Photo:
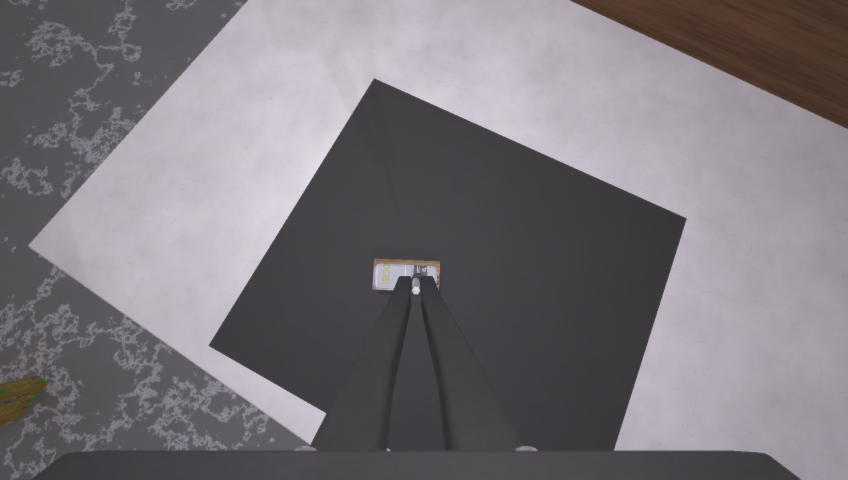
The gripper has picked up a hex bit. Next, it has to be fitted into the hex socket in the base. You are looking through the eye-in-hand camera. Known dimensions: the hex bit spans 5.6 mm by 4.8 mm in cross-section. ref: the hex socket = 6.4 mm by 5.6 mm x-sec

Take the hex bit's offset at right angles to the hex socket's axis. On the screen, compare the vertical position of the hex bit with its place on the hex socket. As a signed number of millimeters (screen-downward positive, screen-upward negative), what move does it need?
+1.9 mm
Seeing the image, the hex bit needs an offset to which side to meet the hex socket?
The right
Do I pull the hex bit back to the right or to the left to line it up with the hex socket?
right
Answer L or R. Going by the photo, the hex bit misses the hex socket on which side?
L
